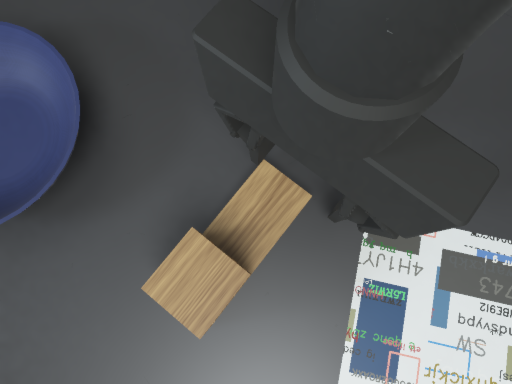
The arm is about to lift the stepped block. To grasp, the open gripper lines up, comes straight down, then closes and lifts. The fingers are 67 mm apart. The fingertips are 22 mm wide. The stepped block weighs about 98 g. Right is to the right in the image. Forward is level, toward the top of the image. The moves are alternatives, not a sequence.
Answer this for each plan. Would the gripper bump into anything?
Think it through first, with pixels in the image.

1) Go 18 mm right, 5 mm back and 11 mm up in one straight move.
Path of the gripper's tip: (300, 180) to (326, 182)
Height above the table: 10 mm to 21 mm
Nothing is in the way.
Answer: No

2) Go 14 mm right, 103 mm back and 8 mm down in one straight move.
Path of the gripper's tip: (300, 180) to (321, 316)
Height above the table: 10 mm to 1 mm
After 1 mm, a finger hits the stepped block at (257, 167).
Answer: Yes

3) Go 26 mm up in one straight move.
Path of the gripper's tip: (300, 180) to (304, 171)
Height above the table: 10 mm to 36 mm
Nothing is in the way.
Answer: No

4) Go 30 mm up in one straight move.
Path of the gripper's tip: (300, 180) to (305, 169)
Height above the table: 10 mm to 40 mm
Nothing is in the way.
Answer: No
